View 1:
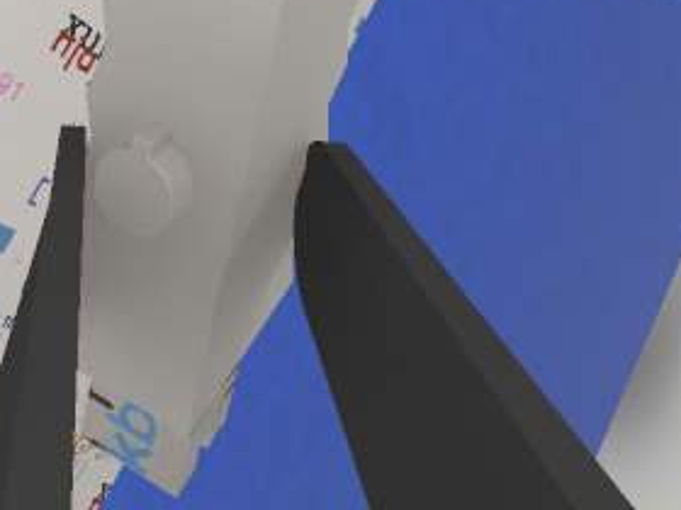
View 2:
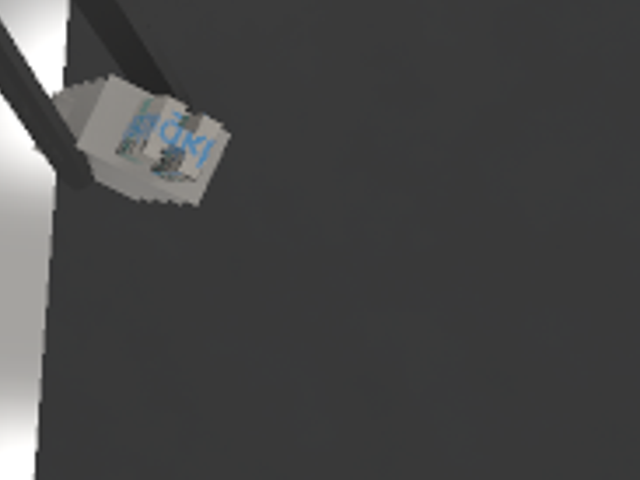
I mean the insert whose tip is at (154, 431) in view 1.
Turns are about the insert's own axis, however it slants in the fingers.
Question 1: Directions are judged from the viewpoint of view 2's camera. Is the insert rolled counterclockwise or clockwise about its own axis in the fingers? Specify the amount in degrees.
32° counterclockwise

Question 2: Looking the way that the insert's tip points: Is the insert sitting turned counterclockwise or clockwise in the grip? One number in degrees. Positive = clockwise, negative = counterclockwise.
32
